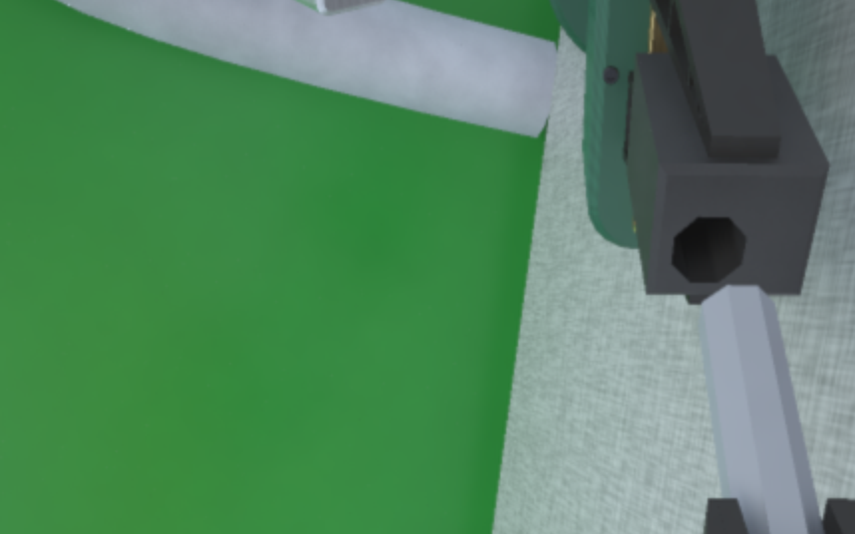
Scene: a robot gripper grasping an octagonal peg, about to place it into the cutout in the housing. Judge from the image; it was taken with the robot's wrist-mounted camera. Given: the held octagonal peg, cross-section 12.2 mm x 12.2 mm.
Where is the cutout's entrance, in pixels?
[708, 250]
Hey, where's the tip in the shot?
[735, 311]
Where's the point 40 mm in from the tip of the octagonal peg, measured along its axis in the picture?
[768, 495]
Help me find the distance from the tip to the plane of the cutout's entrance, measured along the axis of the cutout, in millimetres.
30 mm
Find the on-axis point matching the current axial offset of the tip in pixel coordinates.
[730, 337]
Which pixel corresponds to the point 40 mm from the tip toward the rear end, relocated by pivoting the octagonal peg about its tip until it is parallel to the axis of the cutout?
[777, 466]
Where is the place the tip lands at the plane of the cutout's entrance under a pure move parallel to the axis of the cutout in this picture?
[712, 226]
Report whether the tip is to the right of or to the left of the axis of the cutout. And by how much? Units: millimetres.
Right, 2 mm
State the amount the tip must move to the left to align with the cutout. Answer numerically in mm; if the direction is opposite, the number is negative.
+2
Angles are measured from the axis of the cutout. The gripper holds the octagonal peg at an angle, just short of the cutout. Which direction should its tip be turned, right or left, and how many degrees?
Left, 3 degrees
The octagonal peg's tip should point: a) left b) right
a
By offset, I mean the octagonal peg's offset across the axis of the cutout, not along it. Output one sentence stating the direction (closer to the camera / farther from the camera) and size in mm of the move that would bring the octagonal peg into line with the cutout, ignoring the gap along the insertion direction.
Move it 5 mm farther from the camera.
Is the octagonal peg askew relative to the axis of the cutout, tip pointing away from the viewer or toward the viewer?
Toward
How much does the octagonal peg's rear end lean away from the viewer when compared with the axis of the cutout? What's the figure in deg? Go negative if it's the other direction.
+8
